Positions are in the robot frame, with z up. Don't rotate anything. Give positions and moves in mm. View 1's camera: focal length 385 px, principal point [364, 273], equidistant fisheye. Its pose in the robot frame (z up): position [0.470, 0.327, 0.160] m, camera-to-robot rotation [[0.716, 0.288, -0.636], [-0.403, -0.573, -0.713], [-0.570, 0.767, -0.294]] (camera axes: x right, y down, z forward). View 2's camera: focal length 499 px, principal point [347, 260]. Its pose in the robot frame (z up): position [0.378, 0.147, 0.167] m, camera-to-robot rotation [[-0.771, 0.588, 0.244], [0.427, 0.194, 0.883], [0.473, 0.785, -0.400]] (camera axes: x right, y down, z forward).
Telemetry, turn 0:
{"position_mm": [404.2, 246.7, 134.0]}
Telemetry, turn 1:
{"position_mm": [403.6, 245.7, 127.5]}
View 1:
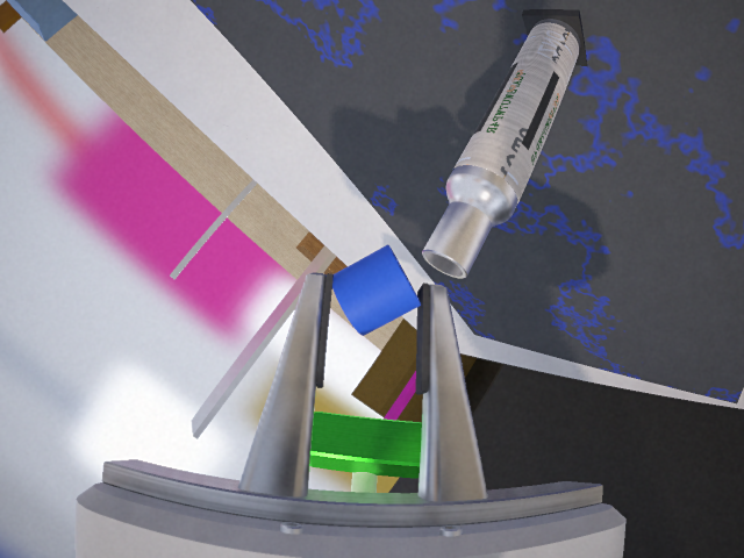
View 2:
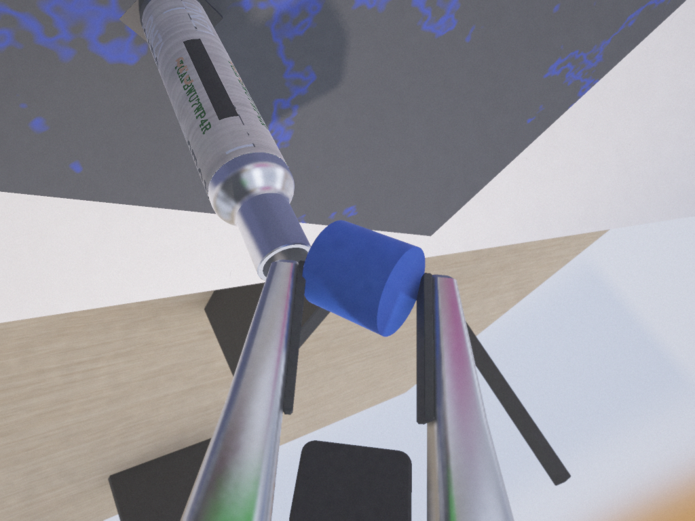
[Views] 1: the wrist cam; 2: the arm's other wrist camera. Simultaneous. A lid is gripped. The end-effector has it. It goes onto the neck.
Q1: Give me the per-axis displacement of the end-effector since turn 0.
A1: [-0.6, -1.0, -6.5]
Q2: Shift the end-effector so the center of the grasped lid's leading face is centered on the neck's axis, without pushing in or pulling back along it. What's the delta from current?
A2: [9.4, -0.4, -0.1]
